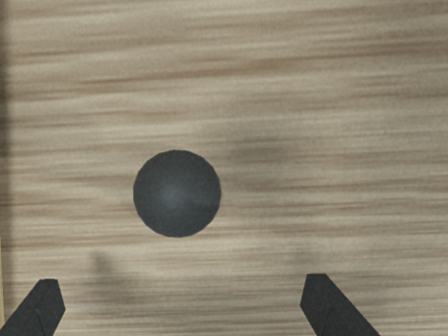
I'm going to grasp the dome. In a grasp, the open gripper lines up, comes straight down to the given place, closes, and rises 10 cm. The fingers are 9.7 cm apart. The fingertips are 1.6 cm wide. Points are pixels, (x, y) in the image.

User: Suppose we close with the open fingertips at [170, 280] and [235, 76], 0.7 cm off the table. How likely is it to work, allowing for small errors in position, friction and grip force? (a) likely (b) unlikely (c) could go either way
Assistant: c
